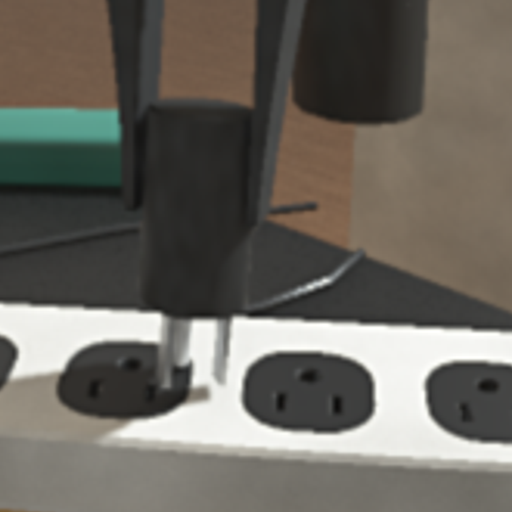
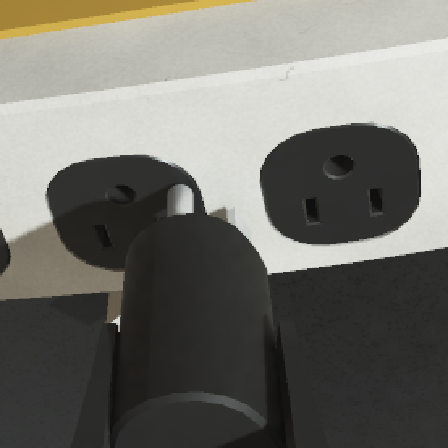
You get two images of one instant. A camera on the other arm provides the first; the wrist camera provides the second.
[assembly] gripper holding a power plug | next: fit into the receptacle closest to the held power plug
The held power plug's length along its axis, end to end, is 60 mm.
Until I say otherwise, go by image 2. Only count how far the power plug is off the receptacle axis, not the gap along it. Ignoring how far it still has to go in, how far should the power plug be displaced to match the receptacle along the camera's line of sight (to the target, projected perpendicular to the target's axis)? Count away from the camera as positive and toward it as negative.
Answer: +4 mm
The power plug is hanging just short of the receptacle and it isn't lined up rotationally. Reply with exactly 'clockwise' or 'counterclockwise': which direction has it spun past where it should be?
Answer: counterclockwise
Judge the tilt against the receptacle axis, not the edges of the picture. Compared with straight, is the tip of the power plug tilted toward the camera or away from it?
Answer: The tip is tilted 11° away from the camera.
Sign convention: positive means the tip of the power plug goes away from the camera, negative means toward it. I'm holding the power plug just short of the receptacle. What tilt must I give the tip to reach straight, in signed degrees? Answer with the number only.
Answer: -11
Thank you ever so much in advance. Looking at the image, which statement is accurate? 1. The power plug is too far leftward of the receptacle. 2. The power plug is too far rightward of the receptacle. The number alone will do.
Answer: 2
